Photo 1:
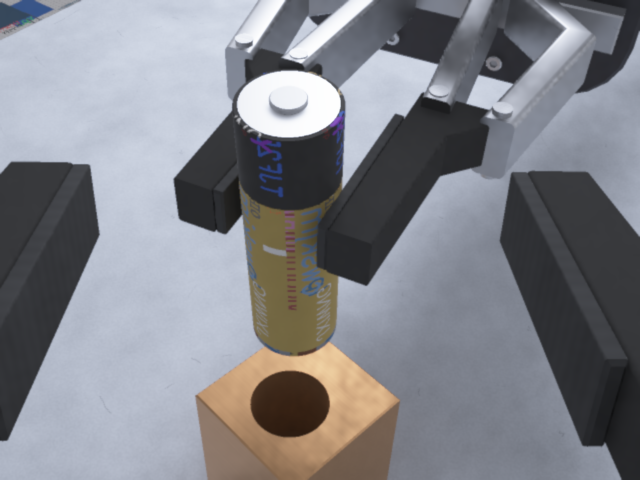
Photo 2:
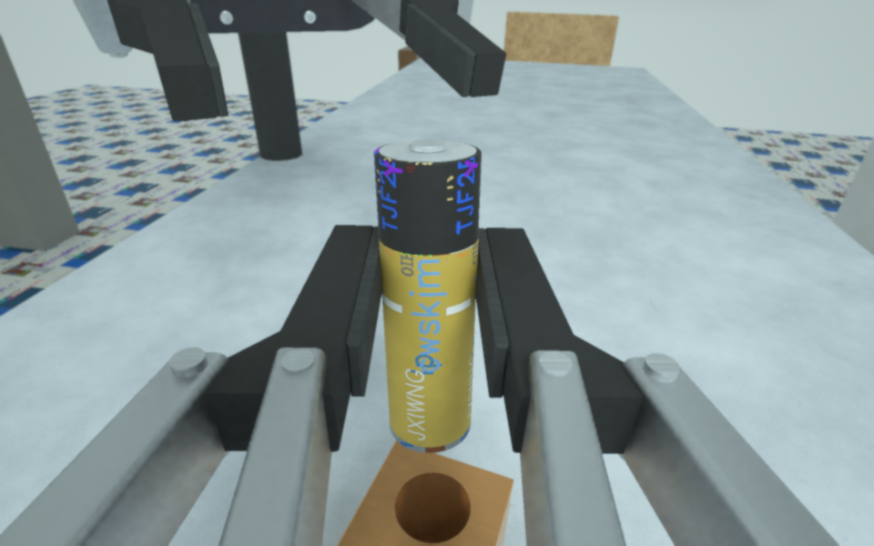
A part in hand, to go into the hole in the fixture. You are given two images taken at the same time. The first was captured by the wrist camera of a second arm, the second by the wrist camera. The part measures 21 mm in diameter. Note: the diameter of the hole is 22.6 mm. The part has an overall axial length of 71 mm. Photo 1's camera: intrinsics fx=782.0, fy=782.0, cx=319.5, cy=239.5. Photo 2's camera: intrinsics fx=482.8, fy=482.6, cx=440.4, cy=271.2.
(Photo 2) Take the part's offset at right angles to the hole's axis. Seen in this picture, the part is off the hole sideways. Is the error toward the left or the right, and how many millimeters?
Toward the left, 1.3 mm
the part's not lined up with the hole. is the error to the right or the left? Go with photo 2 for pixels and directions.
to the left
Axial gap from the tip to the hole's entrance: 35.9 mm
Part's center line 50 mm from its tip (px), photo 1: (290, 180)
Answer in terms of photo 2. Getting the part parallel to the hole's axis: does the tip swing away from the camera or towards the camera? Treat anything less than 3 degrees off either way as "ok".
Away
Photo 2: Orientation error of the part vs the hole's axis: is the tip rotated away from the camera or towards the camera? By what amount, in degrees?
Towards, 4.9 degrees
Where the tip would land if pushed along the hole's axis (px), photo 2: (428, 506)
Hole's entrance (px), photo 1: (290, 402)
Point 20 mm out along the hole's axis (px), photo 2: (434, 461)
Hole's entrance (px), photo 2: (432, 505)
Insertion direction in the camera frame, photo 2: [-0.03, 0.86, 0.52]
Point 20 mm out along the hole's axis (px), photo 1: (290, 359)
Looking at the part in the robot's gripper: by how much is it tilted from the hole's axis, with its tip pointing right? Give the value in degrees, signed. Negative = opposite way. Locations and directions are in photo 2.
1.4
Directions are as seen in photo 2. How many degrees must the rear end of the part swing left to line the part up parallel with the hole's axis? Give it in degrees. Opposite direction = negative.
-1.4
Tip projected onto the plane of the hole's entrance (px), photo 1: (294, 403)
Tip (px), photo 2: (430, 422)
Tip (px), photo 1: (294, 321)
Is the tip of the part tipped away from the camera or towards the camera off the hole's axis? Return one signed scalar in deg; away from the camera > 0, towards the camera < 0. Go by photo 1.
4.9
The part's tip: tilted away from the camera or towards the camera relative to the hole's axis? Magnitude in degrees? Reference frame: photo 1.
Away, 4.9 degrees
